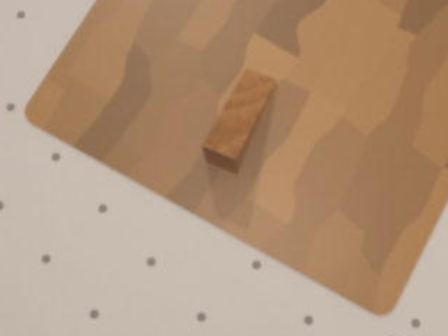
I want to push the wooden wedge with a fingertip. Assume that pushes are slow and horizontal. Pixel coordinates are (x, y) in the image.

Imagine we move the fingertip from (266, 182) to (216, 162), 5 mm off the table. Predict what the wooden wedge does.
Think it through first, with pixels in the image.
In the image, it goes mostly left.
The center of mass is at (235, 128). Projected to the push's height, it's at (235, 133).
The push's line passes below the center of mass.
Pushing left, below the center of mass, turns it clockwise.
Answer: It slides, and turns clockwise by about 25° (seen from above).
